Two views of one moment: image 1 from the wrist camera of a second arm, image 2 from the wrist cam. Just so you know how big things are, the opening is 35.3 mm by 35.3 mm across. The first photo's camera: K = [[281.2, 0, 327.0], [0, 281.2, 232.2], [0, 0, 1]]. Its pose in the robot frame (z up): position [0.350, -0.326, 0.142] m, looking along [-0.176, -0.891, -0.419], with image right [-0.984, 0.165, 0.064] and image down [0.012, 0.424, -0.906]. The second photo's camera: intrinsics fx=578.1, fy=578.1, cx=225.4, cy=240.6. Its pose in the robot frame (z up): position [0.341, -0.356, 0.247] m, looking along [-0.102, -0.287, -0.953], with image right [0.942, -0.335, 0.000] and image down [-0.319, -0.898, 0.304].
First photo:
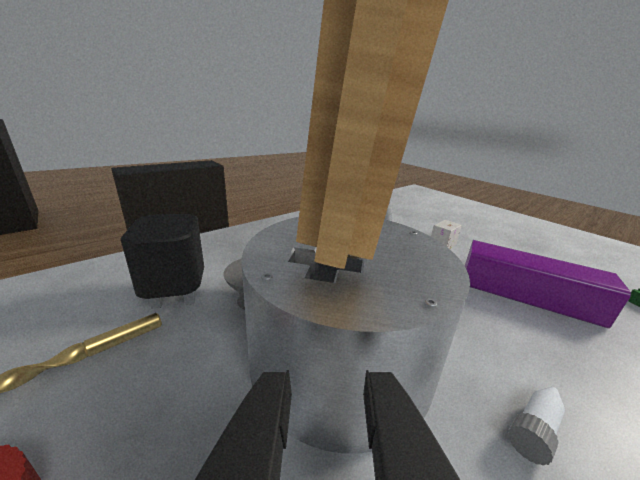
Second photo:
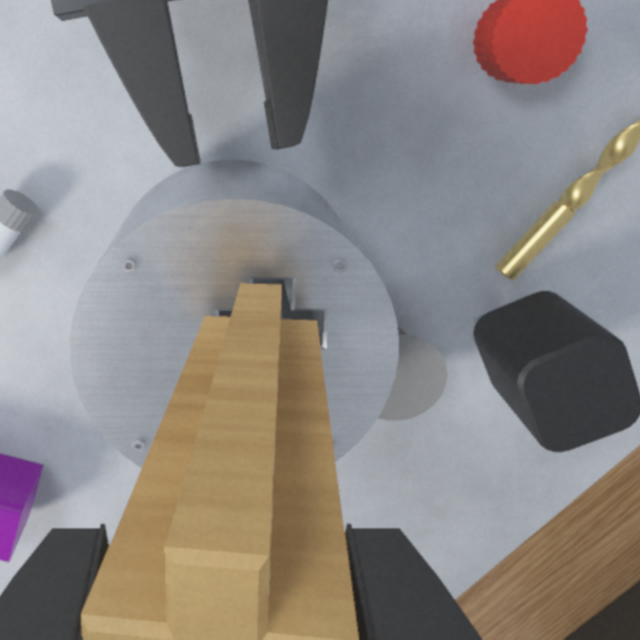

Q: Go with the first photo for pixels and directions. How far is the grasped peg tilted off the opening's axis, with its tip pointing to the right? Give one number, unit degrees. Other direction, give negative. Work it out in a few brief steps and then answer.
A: Tip at (335, 245)
50 mm back along its center line: (358, 135)
If it were straight, that would be at (345, 132)
The difference has a component of 12.3 px to the right
At about 2.61 px/mm, that's 12.3 / 2.61 = 4.7 mm
Its back end leans asin(4.7 / 50) = 5° that way, so its tip points to the left
=> -5

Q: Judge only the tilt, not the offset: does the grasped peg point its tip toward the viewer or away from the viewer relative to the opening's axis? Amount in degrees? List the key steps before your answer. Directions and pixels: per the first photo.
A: If it were straight, the grasped peg would be seen about 63° from end-on
It's seen about 57° from end-on
Its back end leans 63 - 57 = 6° toward the viewer, so its tip points away from the viewer
=> 6° away

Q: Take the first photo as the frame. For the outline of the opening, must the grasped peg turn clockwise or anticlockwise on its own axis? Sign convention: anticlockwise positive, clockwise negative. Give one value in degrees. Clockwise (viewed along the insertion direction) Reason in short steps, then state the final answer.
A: Across its tip, its midline runs from (301, 237) to (370, 253)
Matched to the opening, that would run from (301, 237) to (370, 253)
So it's rolled about 0°
=> 0

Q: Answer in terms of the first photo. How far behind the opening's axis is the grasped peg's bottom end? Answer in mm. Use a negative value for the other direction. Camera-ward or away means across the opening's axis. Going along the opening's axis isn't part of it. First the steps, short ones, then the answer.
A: The first photo: tip at (335, 245), opening at (326, 259)
The second photo: tip at (260, 336), opening at (271, 329)
Let g be the gap along the axis, d the offset away from the first photo's camera, and s the offset to the right in the first photo
s ≈ 4.1 mm
In the first photo it looks 6.8 mm out along the axis: 0.86 g + 0.5 d - 0.01 s = 6.8
In the second photo it looks 1.5 mm out along the axis: 0.45 g + 0.89 d - 0.04 s = 1.5
Solving: g = 9.7 mm, d = -3.0 mm
=> -3.0

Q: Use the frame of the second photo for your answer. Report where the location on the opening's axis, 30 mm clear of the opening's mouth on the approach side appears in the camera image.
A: (279, 376)

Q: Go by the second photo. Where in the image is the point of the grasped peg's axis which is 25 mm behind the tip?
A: (255, 370)

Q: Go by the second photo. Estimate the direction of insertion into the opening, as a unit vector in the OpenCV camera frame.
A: [0.00, -0.30, 0.95]

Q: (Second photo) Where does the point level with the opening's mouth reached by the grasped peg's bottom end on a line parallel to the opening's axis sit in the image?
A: (258, 322)

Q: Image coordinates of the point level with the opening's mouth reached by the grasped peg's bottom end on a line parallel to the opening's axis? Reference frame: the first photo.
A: (334, 263)
